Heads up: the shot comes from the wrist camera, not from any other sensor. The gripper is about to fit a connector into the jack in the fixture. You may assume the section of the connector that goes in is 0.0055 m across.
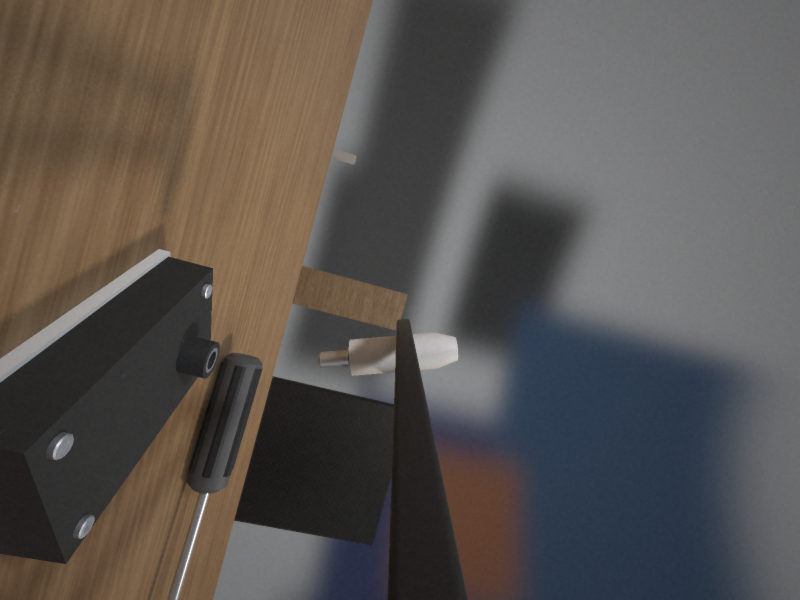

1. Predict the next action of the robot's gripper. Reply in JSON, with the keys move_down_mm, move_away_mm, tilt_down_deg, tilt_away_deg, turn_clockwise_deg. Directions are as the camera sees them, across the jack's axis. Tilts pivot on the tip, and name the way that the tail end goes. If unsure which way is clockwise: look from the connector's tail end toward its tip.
{"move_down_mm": 7.9, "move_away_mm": -1.4, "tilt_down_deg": 18, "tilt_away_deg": 12, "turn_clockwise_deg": 0}
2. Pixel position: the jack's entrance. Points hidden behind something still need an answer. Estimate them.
(211, 360)
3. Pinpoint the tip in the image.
(319, 360)
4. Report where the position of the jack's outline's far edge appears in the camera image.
(214, 360)
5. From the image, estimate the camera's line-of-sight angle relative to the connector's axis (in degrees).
77°
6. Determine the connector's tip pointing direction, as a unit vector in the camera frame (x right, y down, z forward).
[-1.00, 0.09, 0.00]
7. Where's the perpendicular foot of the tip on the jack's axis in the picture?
(312, 383)
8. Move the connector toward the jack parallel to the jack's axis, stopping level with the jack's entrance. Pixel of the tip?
(221, 336)
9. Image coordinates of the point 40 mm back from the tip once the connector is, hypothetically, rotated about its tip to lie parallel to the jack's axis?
(430, 387)
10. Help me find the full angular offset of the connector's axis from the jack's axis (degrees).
21°
